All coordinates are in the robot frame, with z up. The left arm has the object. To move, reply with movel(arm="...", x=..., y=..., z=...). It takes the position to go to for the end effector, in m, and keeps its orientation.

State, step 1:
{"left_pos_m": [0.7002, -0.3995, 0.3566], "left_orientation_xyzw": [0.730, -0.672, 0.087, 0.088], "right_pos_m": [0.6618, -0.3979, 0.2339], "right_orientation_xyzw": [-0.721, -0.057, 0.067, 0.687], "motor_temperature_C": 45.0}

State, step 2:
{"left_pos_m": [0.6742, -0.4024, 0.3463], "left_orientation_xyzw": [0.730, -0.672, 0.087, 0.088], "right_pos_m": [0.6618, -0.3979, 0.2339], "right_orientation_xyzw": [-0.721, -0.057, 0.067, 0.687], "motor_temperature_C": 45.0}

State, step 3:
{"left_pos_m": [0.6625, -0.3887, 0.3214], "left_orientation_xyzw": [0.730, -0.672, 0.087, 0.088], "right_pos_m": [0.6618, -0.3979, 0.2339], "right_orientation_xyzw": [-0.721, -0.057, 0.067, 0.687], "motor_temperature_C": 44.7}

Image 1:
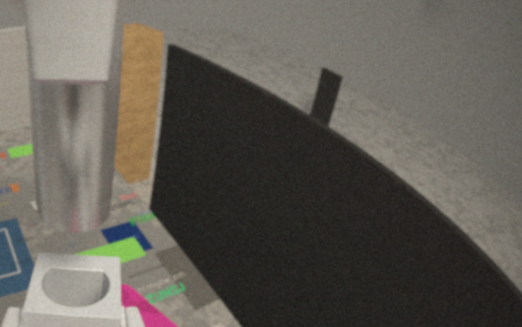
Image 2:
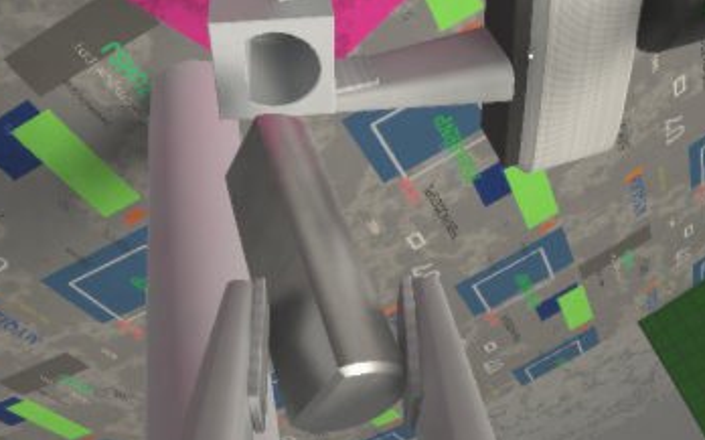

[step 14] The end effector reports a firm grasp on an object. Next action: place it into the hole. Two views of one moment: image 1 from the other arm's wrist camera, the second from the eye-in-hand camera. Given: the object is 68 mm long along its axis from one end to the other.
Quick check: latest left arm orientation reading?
[0.730, -0.672, 0.087, 0.088]
